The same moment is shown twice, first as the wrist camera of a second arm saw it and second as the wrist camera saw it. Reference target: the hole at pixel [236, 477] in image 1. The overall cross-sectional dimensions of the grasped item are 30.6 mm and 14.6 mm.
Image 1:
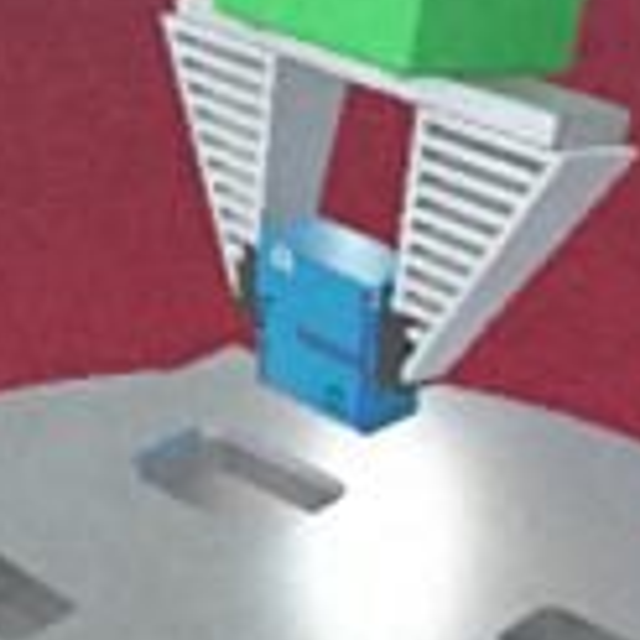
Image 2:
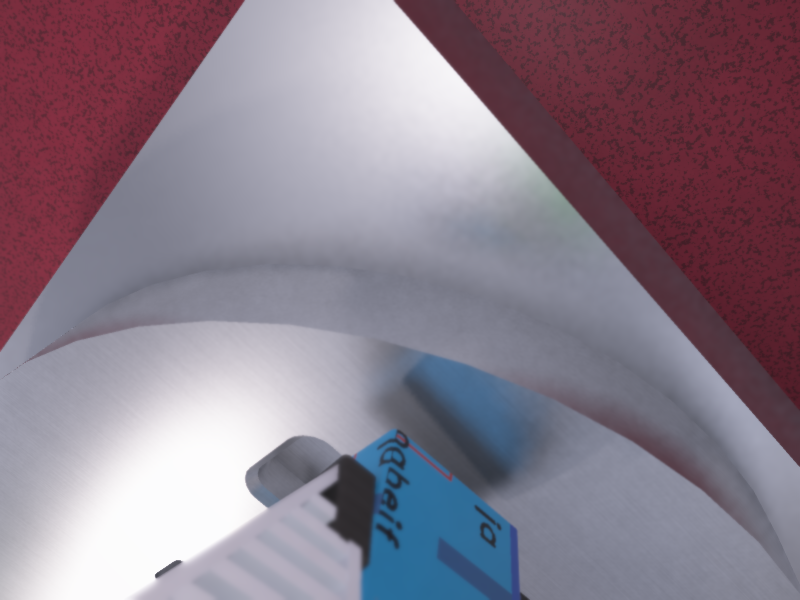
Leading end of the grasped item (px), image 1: [336, 397]
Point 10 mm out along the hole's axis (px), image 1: [233, 430]
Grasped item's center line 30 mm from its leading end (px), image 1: [341, 255]
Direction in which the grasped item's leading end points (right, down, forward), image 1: [-0.03, 0.86, 0.50]
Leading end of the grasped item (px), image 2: [429, 498]
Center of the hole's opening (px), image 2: [343, 517]
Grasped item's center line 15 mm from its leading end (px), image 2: [419, 578]
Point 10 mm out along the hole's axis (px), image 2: [327, 559]
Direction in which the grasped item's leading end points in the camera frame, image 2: [0.14, -0.49, 0.86]
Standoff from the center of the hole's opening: 7.2 mm
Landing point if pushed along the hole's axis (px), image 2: [435, 468]
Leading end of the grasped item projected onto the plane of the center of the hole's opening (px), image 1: [336, 429]

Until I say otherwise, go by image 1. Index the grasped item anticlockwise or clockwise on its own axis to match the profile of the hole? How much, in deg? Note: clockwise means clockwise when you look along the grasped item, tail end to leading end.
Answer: 0 deg

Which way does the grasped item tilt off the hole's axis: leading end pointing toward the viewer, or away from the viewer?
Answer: Away

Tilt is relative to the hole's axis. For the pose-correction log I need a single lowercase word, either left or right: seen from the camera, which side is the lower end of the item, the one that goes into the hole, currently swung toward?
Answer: left

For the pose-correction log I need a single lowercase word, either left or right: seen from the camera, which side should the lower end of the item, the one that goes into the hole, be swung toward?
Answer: right

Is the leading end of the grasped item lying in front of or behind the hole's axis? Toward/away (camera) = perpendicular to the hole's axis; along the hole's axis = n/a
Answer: Behind

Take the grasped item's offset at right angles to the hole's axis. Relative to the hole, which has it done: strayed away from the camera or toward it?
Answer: away
